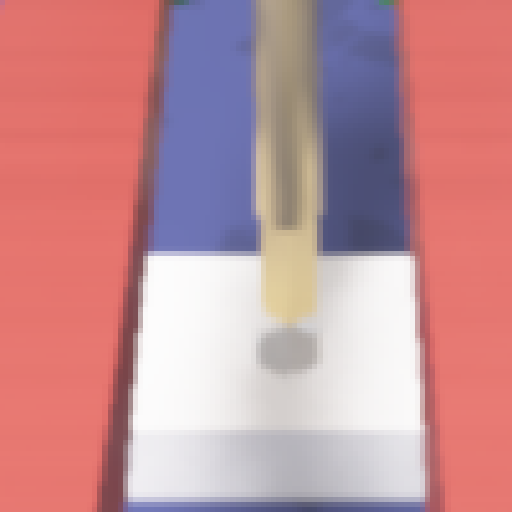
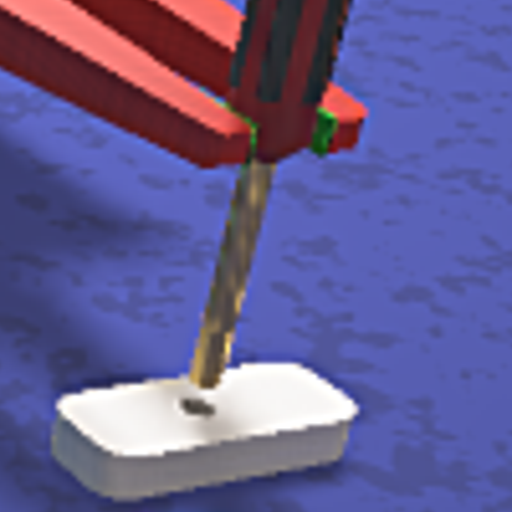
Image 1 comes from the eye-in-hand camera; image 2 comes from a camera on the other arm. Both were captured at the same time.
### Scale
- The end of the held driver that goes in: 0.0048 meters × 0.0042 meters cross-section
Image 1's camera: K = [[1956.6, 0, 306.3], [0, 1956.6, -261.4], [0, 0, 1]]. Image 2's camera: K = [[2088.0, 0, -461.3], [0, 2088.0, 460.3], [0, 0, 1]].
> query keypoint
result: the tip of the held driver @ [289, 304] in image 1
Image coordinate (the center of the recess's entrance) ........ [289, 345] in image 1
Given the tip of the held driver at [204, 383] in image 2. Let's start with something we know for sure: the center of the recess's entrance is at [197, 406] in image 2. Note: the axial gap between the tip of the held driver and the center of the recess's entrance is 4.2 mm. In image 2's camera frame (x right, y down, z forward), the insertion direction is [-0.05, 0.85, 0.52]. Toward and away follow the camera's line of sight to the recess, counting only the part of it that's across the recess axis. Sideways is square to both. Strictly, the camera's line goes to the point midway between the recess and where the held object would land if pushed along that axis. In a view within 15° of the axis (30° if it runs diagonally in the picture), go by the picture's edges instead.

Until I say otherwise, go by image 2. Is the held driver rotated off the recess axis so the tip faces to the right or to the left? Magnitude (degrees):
0°
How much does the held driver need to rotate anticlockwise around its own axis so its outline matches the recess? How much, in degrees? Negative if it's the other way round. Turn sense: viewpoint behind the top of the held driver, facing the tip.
0
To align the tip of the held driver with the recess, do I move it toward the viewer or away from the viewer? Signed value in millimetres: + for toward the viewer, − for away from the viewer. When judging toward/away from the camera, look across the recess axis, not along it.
-0.2
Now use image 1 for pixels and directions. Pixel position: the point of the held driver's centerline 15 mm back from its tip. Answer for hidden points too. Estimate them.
[288, 158]
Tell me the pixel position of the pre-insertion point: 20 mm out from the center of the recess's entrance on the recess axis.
[288, 151]
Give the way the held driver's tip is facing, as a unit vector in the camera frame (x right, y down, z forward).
[0.00, 0.87, 0.49]
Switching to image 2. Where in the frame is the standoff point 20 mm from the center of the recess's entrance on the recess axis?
[226, 287]
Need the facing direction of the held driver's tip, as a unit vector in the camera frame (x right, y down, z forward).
[-0.05, 0.85, 0.52]
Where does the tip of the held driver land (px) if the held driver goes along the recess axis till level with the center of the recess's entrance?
[198, 407]
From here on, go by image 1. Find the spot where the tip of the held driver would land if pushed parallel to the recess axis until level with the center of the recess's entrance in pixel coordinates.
[289, 343]
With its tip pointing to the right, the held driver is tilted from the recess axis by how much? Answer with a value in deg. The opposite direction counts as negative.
0
